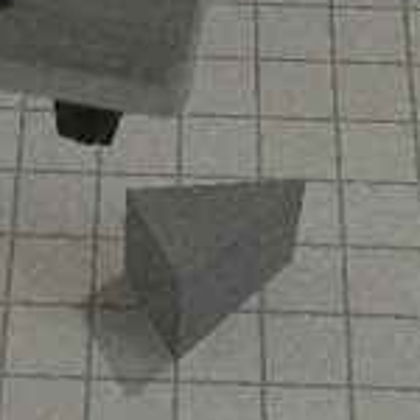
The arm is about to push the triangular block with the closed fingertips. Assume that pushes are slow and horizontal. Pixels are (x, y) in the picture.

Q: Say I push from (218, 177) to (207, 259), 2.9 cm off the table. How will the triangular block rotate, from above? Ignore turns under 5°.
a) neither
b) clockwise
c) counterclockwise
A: b
